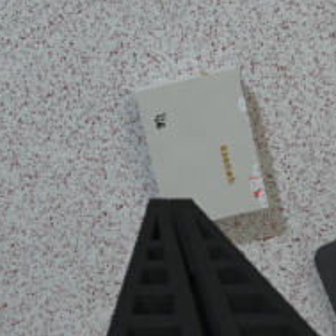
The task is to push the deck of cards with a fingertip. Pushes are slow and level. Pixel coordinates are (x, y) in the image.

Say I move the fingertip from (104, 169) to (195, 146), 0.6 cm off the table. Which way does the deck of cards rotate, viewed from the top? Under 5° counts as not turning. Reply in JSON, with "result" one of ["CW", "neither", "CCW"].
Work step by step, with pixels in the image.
In the image, it goes mostly right.
The center of mass is at (200, 146).
The push's line passes through the center of mass.
Pushing right, through the center of mass, slides it with almost no turn.
Answer: {"result": "neither"}
